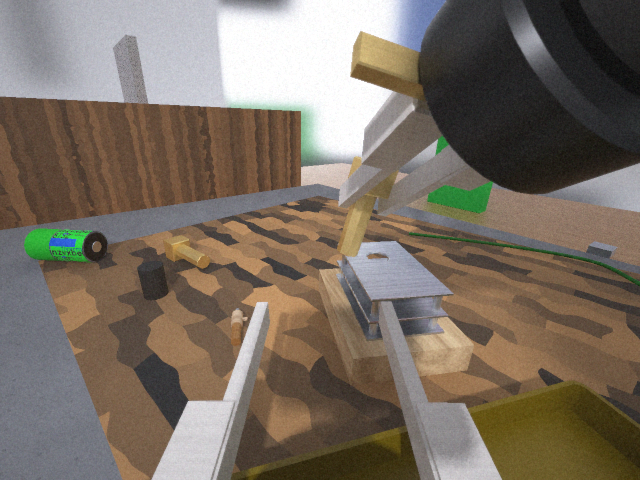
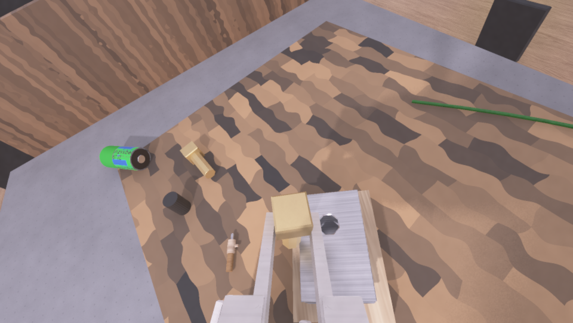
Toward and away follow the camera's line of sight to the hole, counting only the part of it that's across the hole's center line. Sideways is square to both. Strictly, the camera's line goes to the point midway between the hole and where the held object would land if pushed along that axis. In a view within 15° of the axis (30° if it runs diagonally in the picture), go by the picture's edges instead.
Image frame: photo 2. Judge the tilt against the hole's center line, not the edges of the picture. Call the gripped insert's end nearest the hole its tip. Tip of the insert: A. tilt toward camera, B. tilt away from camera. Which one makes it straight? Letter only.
A

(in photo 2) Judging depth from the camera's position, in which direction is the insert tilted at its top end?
Toward the camera's position

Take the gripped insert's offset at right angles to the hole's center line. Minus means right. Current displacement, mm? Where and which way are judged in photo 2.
31 mm

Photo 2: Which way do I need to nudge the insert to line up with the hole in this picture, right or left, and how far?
Right, 31 mm

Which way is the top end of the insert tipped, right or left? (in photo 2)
It's tipped right.

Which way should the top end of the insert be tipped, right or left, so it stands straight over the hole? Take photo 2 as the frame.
It should be tipped left.
